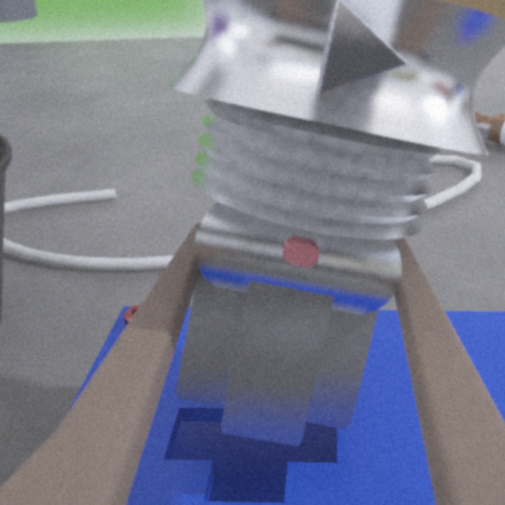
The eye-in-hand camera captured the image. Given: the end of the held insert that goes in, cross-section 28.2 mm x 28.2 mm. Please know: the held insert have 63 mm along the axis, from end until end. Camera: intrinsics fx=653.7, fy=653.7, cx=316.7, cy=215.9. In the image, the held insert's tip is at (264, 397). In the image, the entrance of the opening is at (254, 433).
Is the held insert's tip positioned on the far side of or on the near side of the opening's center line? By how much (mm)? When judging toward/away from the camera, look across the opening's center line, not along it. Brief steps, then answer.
Tip at (264, 397), opening at (254, 433)
Gap along the axis ≈ 7.6 mm
Pushed straight in, it lands at (266, 432)
Its miss has a component of 0.5 px to the far side
Scale that way ≈ 4.22 px/mm
Offset = 0.5 / 4.22 = 0.1 mm
=> 0.1 mm to the far side
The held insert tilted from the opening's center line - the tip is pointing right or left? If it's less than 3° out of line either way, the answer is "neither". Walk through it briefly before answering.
Tip at (264, 397)
50 mm back along its center line: (327, 100)
If it were straight, that would be at (251, 106)
The difference has a component of 81.1 px right
At about 6.93 px/mm, that's 81.1 / 6.93 = 11.7 mm
Its top leans asin(11.7 / 50) = 14° that way, so its tip points left
=> left
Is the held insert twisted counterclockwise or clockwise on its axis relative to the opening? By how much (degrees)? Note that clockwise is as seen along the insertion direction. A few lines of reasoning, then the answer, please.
Across its tip, its midline runs from (185, 383) to (342, 412)
Matched to the opening, that would run from (185, 382) to (342, 412)
So it's rolled about 1° counterclockwise
=> 1° counterclockwise
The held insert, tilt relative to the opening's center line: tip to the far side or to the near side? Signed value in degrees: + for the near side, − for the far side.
14
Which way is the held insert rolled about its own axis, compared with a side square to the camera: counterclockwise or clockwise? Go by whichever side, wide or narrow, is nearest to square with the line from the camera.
counterclockwise
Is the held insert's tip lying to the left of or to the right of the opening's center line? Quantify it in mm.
2.0 mm right
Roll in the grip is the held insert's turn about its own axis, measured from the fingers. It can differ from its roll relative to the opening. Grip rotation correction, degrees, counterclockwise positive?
-2°
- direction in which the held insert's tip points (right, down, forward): [-0.21, 0.96, 0.18]
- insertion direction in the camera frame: [0.00, 0.90, 0.43]
